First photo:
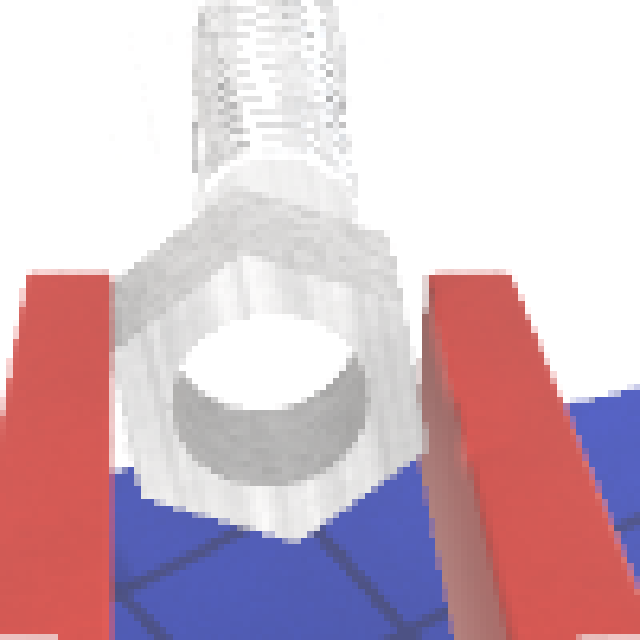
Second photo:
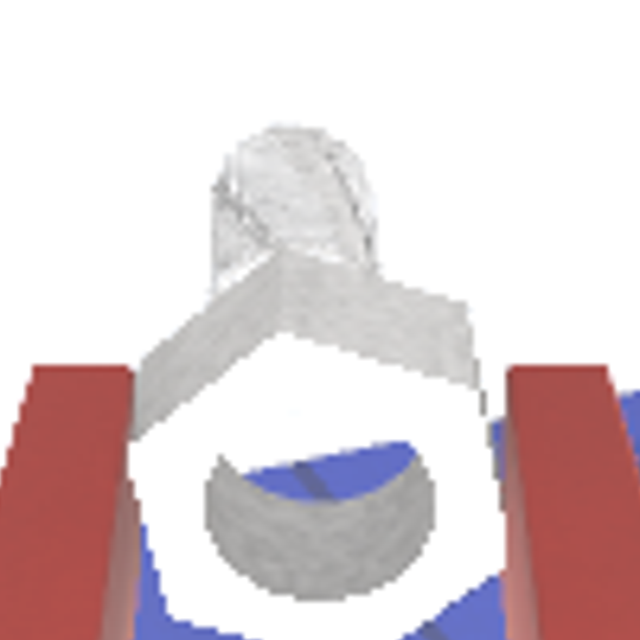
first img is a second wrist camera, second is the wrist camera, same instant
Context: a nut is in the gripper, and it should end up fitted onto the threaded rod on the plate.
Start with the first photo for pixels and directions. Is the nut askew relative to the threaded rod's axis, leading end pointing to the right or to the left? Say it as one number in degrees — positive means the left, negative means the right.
2

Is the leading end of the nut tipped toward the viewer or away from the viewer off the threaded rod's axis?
away
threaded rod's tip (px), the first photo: [275, 218]
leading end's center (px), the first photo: [262, 328]
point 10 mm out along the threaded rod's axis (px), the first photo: [279, 300]
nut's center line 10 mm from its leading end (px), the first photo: [270, 401]
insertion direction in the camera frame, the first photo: [0.02, -0.64, 0.77]
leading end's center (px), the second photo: [320, 409]
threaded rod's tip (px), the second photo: [296, 332]
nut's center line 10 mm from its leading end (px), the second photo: [320, 504]
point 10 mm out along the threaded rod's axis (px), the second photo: [298, 393]
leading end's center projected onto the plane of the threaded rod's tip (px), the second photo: [315, 329]
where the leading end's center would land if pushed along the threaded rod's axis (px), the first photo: [258, 220]

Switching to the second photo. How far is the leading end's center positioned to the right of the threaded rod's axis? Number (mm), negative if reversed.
1.2

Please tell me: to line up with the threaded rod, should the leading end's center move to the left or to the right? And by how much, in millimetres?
left, 1.2 mm
